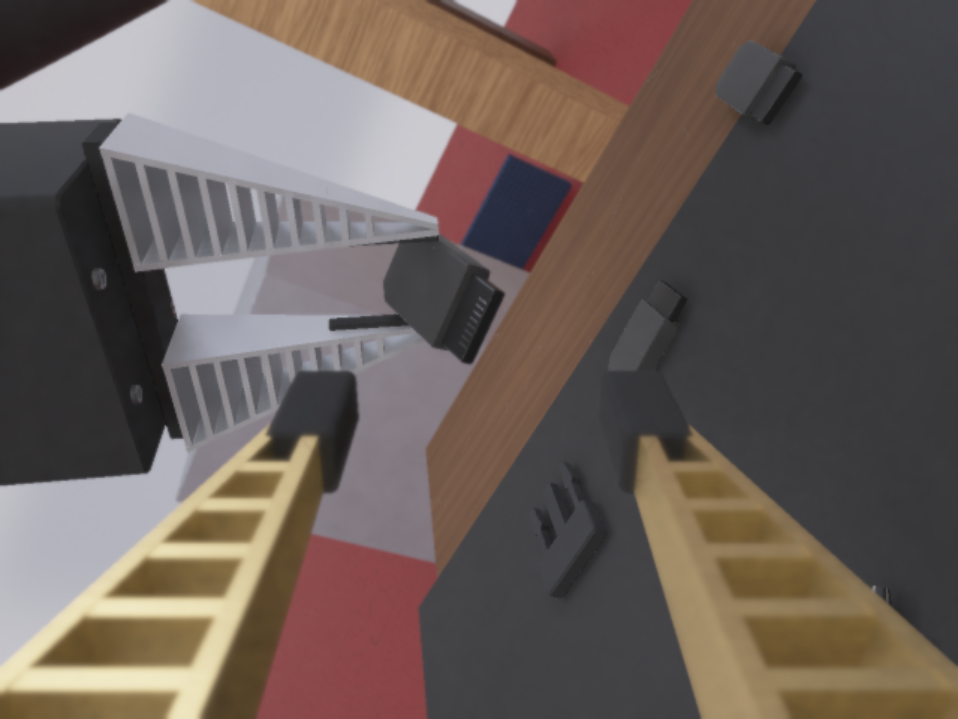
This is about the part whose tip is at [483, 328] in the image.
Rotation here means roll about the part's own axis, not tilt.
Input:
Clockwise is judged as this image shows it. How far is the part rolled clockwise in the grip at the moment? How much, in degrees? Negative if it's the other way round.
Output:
29
